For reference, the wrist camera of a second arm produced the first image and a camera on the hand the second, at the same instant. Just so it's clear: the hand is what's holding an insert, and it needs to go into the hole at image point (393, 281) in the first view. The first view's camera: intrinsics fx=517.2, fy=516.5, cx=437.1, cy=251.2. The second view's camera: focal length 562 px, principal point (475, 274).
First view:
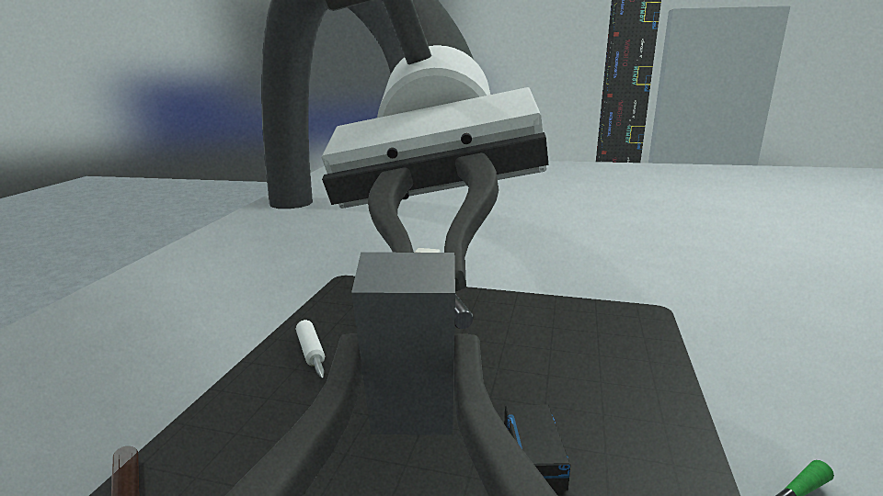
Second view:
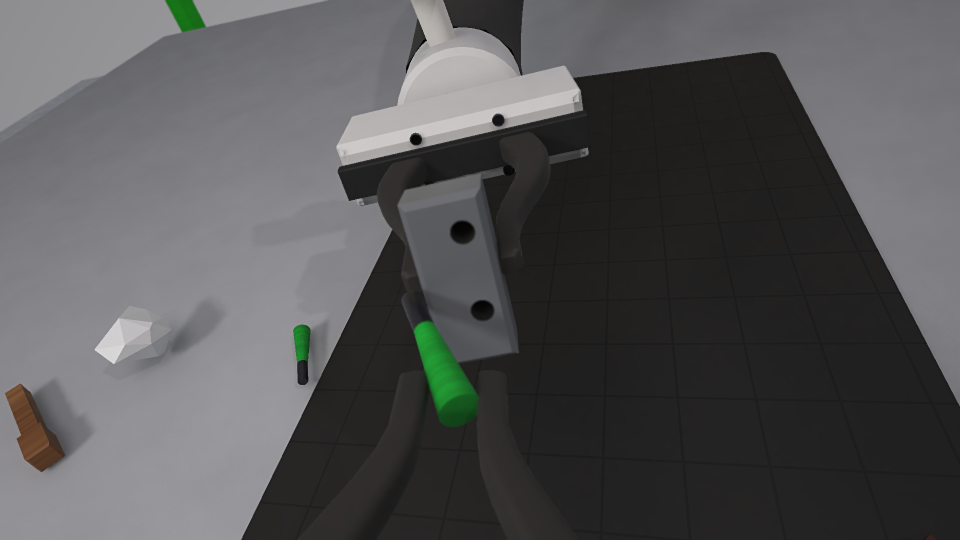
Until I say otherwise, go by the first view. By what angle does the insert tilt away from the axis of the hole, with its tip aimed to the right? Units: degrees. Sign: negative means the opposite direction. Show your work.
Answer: Tip at (464, 320)
10 mm back along its center line: (451, 304)
If it were straight, that would be at (463, 295)
The difference has a component of 10.7 px to the left
At about 3.56 px/mm, that's 10.7 / 3.56 = 3.0 mm
Its tail end leans asin(3.0 / 10) = 17° that way, so its tip points to the right
Answer: 17

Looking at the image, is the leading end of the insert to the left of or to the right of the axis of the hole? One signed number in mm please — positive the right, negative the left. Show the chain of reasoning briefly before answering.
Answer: Tip at (464, 320), hole at (393, 281)
Gap along the axis ≈ 1.6 mm
Pushed straight in, it lands at (464, 324)
Its miss has a component of 72.1 px to the right
Scale that way ≈ 3.95 px/mm
Offset = 72.1 / 3.95 = 18.3 mm
Answer: 18.3

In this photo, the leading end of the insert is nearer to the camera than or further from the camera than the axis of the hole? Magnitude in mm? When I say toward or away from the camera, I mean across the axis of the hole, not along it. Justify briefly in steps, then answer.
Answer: The first view: tip at (464, 320), hole at (393, 281)
The second view: tip at (411, 298), hole at (462, 232)
Let g be the gap along the axis, d the offset away from the first view's camera, and s the offset to the right in the first view
s ≈ 18.3 mm
In the first view it looks -7.9 mm out along the axis: 0.64 g - 0.76 d + 0.09 s = -7.9
In the second view it looks 19.2 mm out along the axis: 0.34 g + 0.87 d + 0.37 s = 19.2
Solving: g = 1.4 mm, d = 13.7 mm
Answer: 13.7 mm further

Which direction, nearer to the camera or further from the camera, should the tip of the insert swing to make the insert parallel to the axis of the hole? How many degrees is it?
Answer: 17° further
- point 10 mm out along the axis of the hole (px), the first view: (396, 257)
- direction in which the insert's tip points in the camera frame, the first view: [0.30, 0.32, -0.90]
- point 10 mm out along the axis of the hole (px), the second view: (460, 246)
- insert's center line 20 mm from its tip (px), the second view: (432, 347)
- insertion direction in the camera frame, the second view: [0.02, -0.41, 0.91]
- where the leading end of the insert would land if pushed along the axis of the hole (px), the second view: (411, 295)

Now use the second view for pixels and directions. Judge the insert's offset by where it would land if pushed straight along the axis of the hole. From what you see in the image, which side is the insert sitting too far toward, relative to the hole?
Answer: The left

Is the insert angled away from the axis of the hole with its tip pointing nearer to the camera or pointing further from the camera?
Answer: nearer
